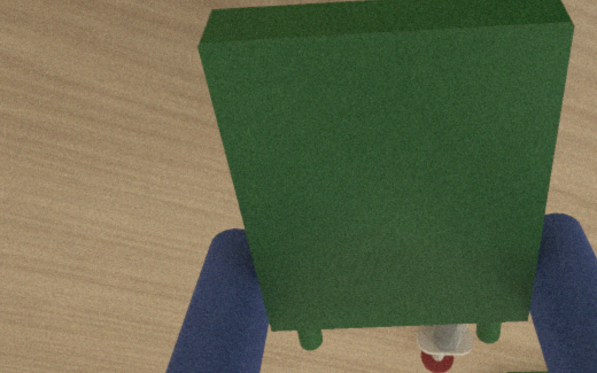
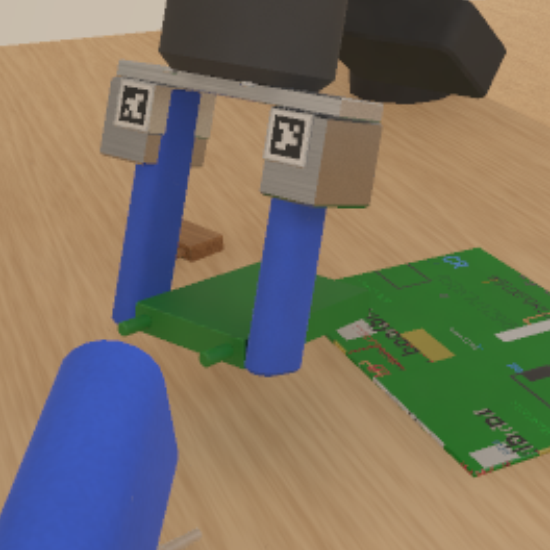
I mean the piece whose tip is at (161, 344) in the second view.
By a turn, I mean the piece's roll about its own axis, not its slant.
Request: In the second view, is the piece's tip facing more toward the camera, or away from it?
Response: Toward
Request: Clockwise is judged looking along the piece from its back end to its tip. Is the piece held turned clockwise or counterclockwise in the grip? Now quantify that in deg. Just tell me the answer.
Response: 0 deg
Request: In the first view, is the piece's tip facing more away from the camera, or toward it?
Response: Away
